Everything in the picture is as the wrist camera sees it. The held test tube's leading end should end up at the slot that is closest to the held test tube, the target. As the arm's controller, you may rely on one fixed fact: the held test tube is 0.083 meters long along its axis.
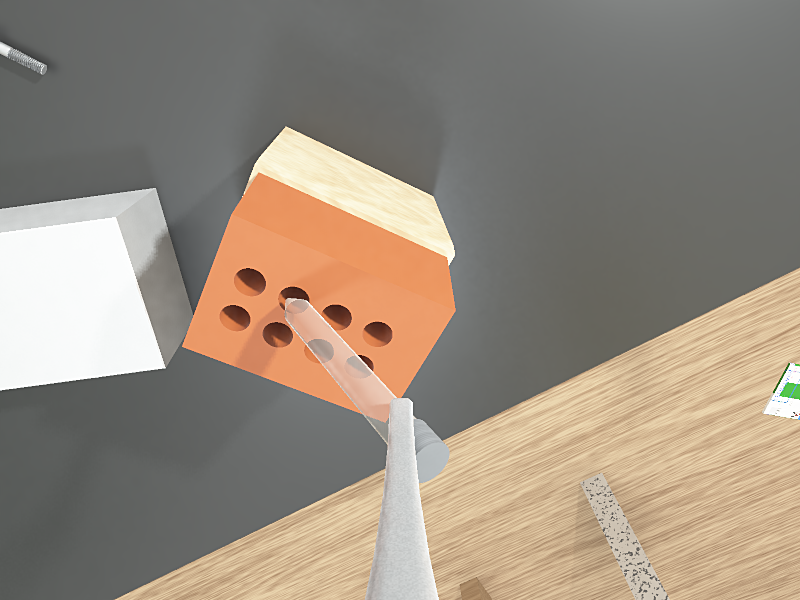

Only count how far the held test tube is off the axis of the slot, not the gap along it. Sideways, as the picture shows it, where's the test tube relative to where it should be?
Too far left

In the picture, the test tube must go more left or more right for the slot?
More right

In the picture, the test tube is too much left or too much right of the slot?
Too much left

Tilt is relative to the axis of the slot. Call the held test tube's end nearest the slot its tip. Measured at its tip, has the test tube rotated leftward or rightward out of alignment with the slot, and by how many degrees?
Leftward, 28°

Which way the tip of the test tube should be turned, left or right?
It should be turned to the right.

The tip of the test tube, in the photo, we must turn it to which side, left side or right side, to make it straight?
right

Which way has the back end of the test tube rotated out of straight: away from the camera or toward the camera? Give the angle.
Toward the camera, 12°

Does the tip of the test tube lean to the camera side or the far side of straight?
It leans to the far side, by 12°.
